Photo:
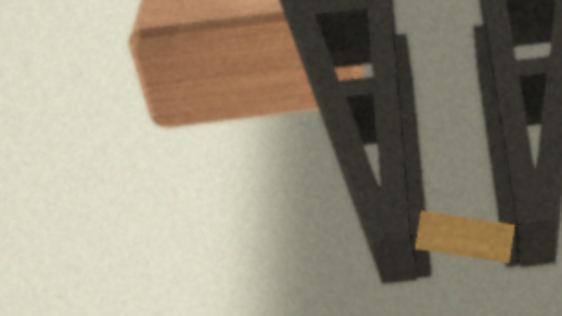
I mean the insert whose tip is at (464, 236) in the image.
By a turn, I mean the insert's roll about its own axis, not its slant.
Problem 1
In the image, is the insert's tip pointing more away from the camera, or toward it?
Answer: Toward
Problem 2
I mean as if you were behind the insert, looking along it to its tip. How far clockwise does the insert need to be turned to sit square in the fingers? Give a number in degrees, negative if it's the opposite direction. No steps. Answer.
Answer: 16
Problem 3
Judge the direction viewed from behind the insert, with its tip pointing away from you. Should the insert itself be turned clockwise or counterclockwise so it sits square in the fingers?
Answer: Clockwise
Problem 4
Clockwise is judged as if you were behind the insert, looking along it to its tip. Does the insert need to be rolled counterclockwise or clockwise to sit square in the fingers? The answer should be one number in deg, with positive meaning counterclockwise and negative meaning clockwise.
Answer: -16
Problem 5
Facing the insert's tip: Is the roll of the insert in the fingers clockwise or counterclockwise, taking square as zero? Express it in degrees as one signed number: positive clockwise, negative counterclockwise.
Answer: 16
